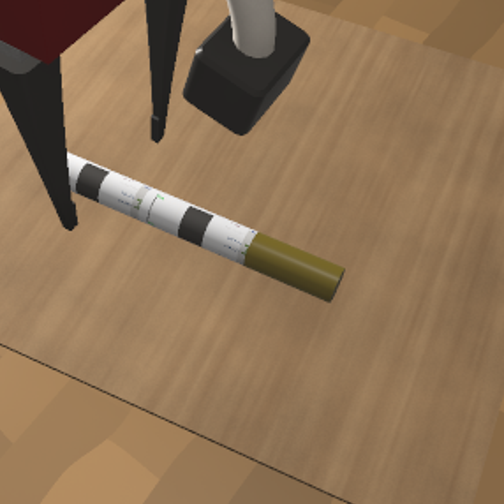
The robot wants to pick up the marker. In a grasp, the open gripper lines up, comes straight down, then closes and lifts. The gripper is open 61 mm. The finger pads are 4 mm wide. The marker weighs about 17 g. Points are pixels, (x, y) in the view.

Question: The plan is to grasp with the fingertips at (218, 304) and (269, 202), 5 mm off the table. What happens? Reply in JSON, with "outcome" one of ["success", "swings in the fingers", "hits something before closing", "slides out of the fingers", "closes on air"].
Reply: {"outcome": "success"}
